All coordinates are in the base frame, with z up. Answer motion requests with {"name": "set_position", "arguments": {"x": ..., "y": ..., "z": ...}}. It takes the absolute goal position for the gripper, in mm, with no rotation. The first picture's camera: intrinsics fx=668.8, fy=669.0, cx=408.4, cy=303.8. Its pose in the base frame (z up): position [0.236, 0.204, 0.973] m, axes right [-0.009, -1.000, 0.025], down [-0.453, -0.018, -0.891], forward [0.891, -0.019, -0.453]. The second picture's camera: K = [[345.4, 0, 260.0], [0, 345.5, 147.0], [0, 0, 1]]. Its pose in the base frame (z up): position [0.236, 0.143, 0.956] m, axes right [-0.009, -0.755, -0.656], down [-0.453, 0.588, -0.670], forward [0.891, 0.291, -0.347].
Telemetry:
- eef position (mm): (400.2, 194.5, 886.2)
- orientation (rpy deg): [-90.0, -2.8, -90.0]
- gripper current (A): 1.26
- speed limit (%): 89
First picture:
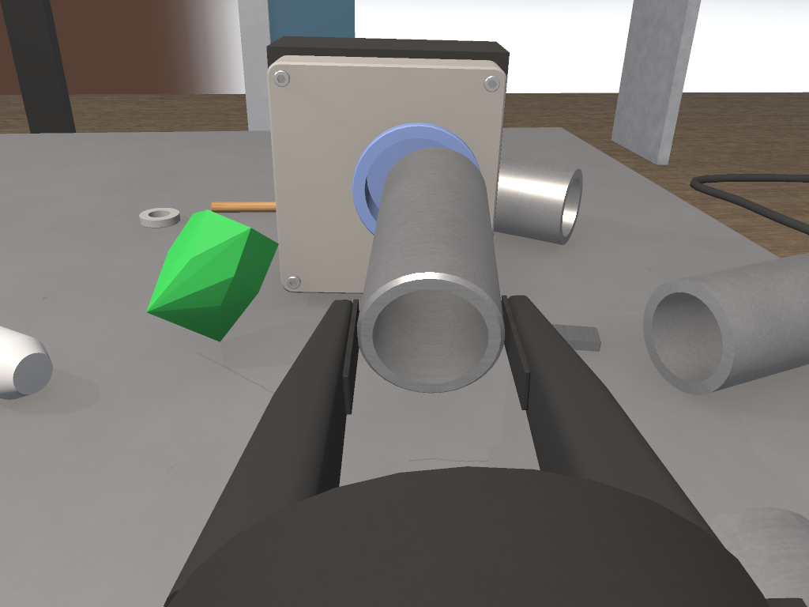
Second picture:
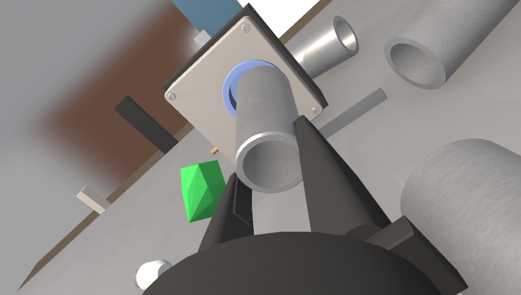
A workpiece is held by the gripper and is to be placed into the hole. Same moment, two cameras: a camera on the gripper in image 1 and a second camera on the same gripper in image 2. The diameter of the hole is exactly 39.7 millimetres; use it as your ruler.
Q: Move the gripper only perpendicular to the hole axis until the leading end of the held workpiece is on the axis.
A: {"name": "set_position", "arguments": {"x": 400.2, "y": 200.9, "z": 887.7}}
